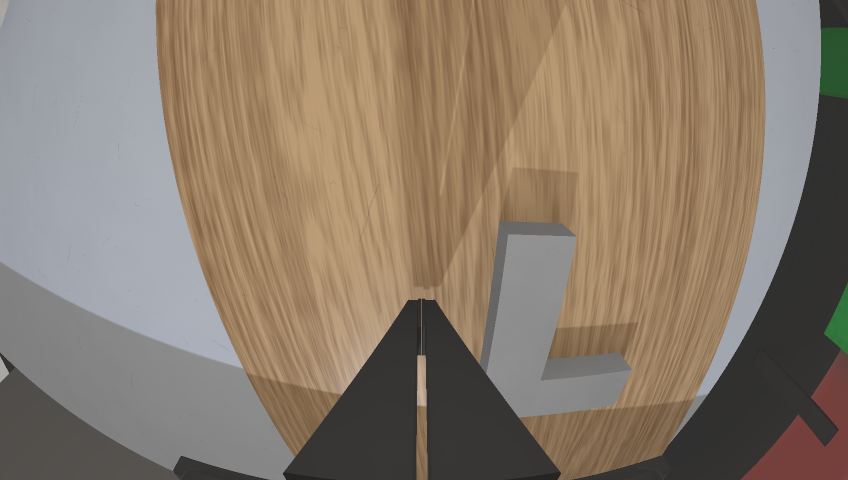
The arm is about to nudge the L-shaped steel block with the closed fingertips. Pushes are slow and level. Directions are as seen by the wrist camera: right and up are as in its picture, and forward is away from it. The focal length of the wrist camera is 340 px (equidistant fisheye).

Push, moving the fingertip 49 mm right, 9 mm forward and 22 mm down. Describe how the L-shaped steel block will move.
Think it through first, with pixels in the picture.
The push goes from (421, 312) to (528, 351).
In the picture, it goes mostly right.
The center of mass is at (541, 354).
The push's line passes through the center of mass.
Pushing right, through the center of mass, slides it with almost no turn.
Answer: It slides along with almost no turn.

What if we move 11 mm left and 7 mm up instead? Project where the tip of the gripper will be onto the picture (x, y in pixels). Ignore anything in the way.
(395, 295)

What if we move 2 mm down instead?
(421, 317)

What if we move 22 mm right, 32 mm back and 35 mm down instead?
(485, 425)
